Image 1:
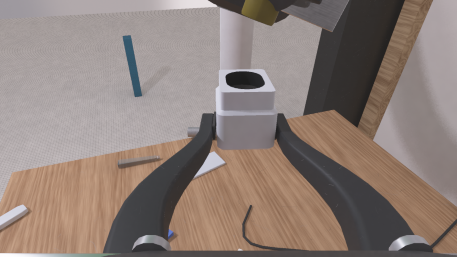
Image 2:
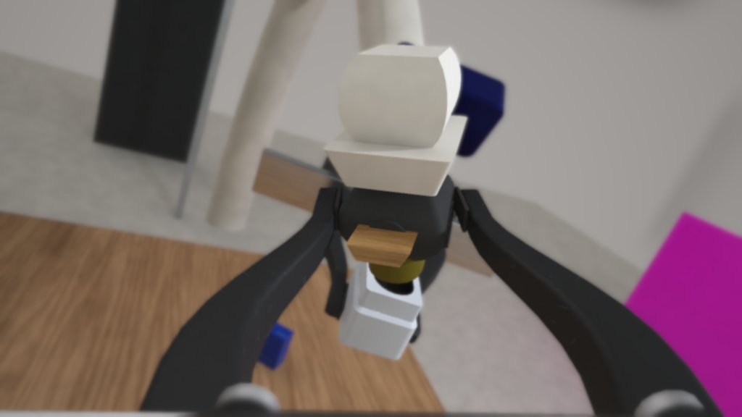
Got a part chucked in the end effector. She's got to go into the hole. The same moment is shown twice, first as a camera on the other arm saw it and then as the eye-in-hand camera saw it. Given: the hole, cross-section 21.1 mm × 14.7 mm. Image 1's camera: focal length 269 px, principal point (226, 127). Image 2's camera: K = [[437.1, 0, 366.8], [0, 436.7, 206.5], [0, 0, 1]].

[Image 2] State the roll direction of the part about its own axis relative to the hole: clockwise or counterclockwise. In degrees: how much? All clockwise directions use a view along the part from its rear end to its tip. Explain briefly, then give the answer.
Across its tip, its midline runs from (373, 258) to (422, 266)
Matched to the hole, that would run from (372, 262) to (422, 262)
So it's rolled about 15° clockwise
So: 15 degrees clockwise
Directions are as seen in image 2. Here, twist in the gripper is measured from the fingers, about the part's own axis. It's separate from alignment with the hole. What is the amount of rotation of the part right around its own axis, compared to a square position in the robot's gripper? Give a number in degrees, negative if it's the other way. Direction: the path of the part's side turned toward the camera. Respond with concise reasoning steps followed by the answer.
Across its tip, its midline runs from (373, 258) to (422, 266)
Square in the fingers, that would run from (372, 262) to (422, 262)
So it's rolled about 15° left
So: -15
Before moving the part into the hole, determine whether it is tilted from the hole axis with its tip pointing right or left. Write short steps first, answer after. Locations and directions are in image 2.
Tip at (397, 262)
50 mm back along its center line: (406, 74)
If it were straight, that would be at (481, 89)
The difference has a component of 72.7 px left
At about 4.39 px/mm, that's 72.7 / 4.39 = 16.6 mm
Its rear end leans asin(16.6 / 50) = 19° that way, so its tip points right
So: Right
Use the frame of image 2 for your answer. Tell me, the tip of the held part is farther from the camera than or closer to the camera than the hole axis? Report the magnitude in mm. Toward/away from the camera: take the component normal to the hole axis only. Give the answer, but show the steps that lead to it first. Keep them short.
Image 2: tip at (397, 262), hole at (393, 275)
Image 1: tip at (257, 19), hole at (244, 79)
Let g be the gap along the axis, d the offset away from image 2's camera, and s the offset to the right in image 2
s ≈ -0.5 mm
In image 2 it looks 3.7 mm out along the axis: 0.86 g + 0.51 d = 3.7
In image 1 it looks 25.6 mm out along the axis: 0.94 g - 0.32 d + 0.05 s = 25.6
Solving: g = 18.9 mm, d = -24.6 mm
So: 24.6 mm closer
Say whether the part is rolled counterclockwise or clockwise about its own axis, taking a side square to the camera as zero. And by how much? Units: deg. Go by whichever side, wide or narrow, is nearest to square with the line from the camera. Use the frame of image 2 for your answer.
11 degrees clockwise
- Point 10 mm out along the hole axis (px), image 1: (245, 53)
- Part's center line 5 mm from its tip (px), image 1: (262, 7)
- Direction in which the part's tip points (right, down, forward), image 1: [-0.35, 0.83, 0.44]
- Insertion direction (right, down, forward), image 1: [0.00, 0.87, 0.49]
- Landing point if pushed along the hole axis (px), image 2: (373, 313)
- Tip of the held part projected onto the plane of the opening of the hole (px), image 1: (255, 62)
